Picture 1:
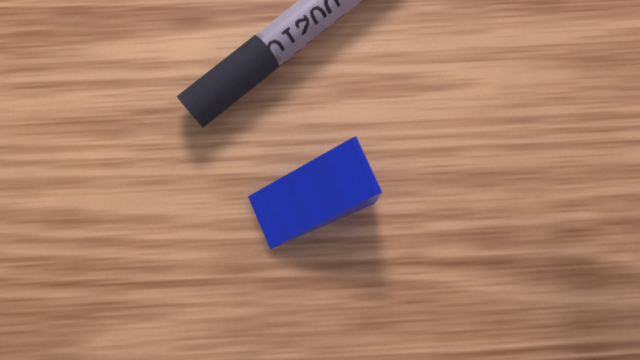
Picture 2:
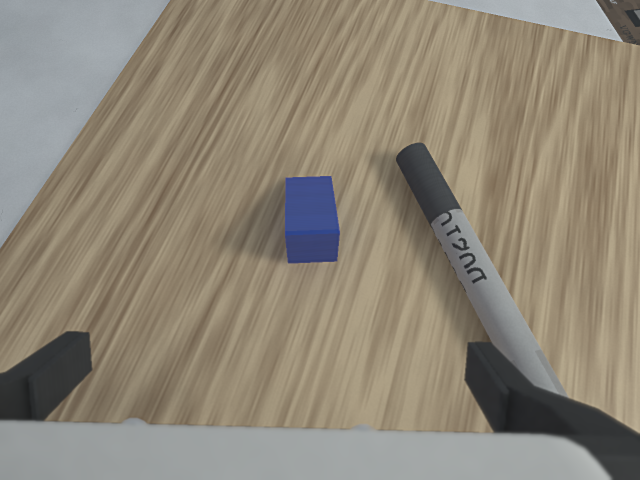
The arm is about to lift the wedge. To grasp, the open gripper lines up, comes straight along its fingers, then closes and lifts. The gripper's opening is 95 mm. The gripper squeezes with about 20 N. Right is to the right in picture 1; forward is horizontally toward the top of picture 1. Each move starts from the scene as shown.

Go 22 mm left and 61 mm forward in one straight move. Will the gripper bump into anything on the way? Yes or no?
No

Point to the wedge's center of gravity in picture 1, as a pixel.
(326, 190)

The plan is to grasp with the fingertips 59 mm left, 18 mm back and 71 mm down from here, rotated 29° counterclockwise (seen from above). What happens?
It slips out as the fingers close.

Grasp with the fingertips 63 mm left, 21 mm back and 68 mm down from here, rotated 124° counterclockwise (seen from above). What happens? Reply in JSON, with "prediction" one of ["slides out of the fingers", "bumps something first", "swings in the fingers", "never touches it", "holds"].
{"prediction": "slides out of the fingers"}

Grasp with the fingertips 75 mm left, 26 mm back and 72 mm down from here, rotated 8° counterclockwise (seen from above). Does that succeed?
Yes

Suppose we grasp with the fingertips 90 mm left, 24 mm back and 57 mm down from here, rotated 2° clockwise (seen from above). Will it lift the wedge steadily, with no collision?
No

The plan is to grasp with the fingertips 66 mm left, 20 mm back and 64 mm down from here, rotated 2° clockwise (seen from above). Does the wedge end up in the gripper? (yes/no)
yes

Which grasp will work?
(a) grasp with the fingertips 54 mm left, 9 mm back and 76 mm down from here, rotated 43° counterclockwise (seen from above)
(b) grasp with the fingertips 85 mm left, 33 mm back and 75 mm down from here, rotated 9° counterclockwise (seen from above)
(b)

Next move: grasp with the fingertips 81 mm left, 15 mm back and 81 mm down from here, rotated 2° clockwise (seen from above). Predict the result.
A finger hits the marker on the way in.

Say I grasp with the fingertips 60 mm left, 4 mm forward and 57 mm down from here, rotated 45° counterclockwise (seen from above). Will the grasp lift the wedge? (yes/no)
no
